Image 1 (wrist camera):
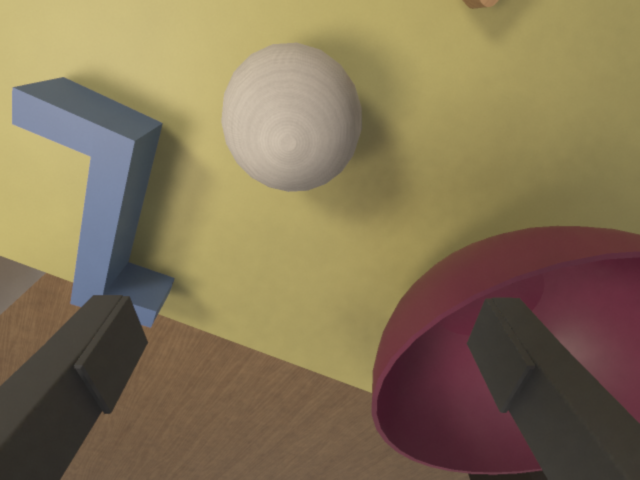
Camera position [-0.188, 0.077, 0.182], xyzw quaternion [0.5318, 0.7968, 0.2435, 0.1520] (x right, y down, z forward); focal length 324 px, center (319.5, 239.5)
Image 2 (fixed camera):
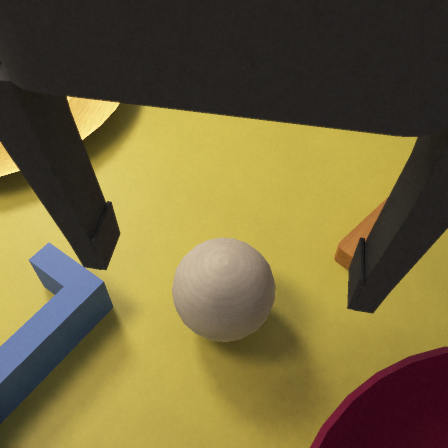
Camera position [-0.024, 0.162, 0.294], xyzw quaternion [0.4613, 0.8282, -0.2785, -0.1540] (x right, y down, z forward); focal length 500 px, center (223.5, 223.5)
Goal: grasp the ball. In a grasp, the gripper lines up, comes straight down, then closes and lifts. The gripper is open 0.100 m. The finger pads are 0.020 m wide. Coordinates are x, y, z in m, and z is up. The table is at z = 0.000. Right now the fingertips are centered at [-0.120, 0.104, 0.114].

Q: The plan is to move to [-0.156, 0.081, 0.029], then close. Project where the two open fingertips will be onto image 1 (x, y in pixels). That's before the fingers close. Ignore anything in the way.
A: [179, 107] and [404, 112]

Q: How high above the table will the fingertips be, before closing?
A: 0.029 m

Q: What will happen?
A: It's held firmly, and lifts cleanly.
